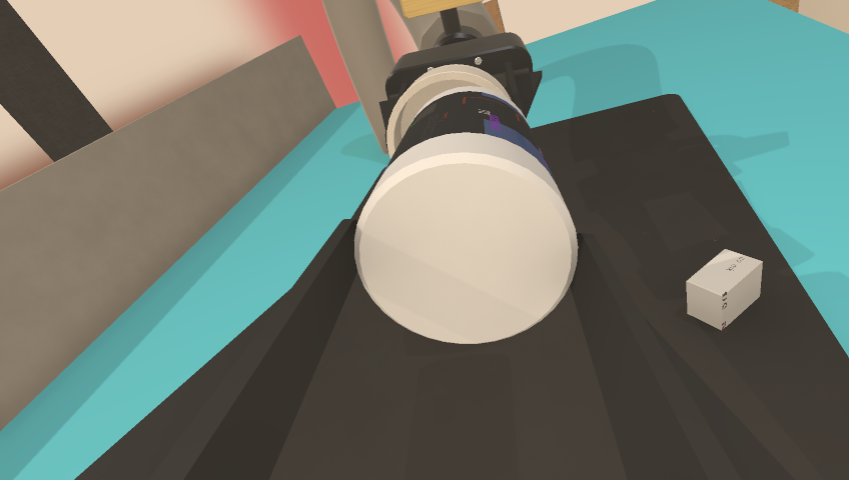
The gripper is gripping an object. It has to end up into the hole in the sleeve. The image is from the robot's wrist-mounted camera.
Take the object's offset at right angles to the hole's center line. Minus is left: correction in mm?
-8.4 mm
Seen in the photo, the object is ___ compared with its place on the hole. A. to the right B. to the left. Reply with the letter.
A
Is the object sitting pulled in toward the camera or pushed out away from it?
Pulled in toward the camera, 1.1 mm.
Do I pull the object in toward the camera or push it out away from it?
Push it out away from the camera, 1.1 mm.
